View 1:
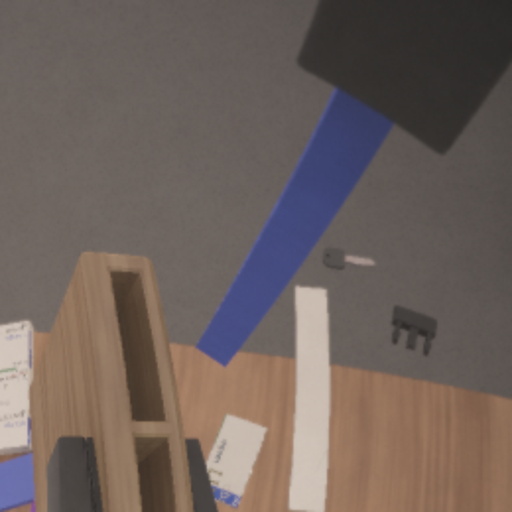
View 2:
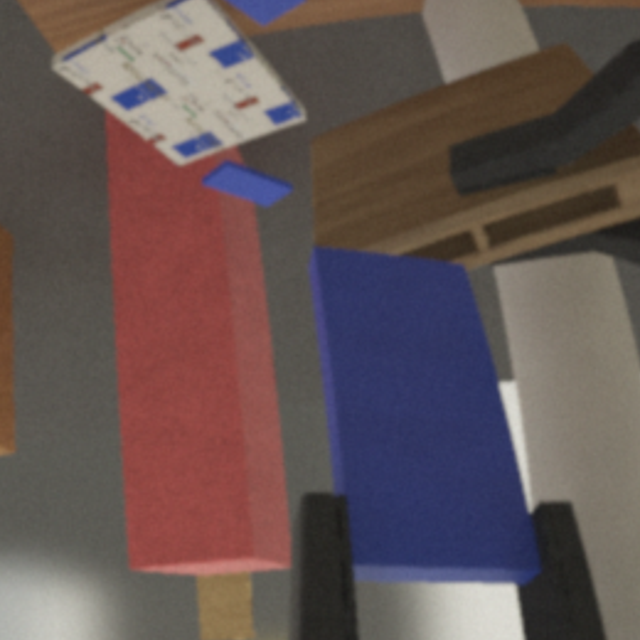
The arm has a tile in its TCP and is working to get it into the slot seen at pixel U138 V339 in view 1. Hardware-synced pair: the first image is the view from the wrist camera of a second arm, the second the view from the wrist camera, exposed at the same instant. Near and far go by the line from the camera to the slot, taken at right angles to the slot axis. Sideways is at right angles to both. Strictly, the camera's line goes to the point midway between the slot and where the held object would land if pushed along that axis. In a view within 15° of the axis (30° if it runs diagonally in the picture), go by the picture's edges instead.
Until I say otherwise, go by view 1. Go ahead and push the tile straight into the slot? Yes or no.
No. Swing the tile's back end 5° right and 6° away from the camera, pivoting on its tip. Twist it 38° counterclockwise, as seen from its back end. Shift the tile 11 mm left and 12 mm toward the camera. Then push it straight in.
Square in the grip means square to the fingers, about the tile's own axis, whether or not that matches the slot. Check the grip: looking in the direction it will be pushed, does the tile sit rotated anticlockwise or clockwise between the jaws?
It sits rotated clockwise between the jaws.
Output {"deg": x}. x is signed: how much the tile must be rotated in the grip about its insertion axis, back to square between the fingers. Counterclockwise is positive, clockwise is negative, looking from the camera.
{"deg": 2}
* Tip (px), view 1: [246, 292]
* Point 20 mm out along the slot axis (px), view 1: [173, 287]
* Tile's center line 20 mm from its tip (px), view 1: [285, 230]
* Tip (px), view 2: [387, 264]
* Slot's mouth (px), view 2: [410, 264]
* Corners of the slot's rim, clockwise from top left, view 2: [341, 277], [470, 230], [479, 252], [353, 296]
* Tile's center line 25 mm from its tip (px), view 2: [406, 348]
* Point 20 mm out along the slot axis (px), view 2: [419, 314]
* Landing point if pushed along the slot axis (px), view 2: [380, 217]
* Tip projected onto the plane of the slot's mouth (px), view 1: [206, 340]
